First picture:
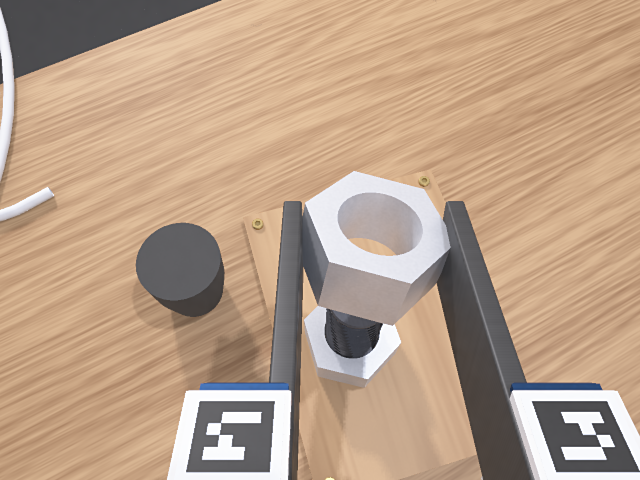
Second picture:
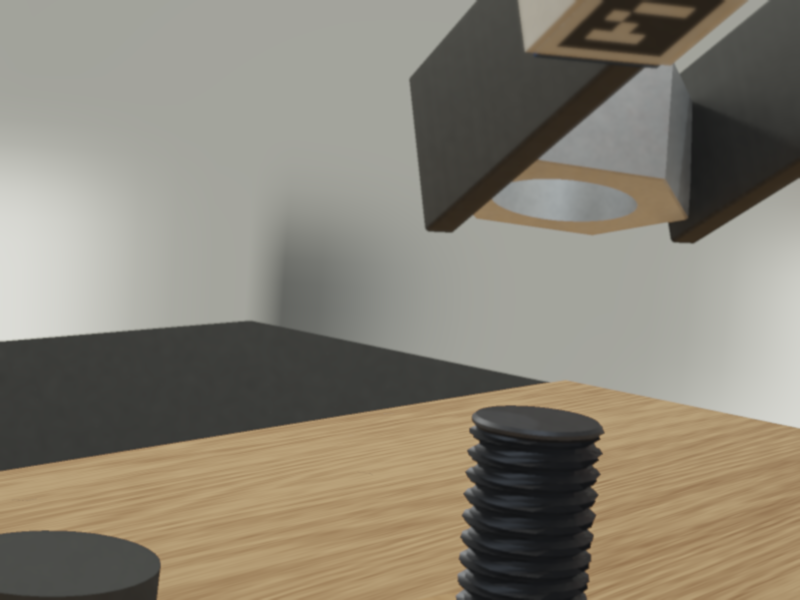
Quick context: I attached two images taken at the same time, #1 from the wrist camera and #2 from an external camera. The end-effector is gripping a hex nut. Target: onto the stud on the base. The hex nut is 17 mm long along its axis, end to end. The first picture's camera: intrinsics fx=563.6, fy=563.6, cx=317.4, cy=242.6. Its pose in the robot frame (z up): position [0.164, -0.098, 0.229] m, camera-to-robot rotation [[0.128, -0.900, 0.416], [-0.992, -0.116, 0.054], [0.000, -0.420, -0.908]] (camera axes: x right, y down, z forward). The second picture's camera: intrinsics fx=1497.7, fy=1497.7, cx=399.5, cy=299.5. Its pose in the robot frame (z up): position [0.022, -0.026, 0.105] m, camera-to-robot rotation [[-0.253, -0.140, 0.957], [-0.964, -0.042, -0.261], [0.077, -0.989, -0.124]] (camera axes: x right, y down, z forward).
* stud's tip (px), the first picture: x=358, y=298
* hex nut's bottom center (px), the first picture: x=365, y=267
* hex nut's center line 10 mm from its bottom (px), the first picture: x=373, y=242
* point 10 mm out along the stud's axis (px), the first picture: x=360, y=287
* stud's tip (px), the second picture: x=537, y=418
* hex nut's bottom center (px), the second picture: x=563, y=201
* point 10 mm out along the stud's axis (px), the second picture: x=543, y=350
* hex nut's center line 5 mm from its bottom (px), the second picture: x=566, y=167
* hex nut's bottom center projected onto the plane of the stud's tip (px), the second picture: x=543, y=422
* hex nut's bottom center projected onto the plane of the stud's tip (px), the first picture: x=357, y=306

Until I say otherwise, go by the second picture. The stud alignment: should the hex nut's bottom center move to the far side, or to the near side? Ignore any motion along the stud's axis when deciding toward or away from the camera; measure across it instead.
far side

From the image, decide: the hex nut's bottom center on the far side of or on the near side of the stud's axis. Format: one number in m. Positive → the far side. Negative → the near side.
-0.0026

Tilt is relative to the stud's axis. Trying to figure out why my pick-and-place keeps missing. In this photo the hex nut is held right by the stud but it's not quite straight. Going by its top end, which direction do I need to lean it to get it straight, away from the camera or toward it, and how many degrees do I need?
Toward the camera, 19.0°

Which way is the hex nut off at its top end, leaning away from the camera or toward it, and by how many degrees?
Away from the camera, 19.0°

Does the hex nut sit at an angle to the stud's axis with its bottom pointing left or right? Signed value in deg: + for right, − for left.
+0.5
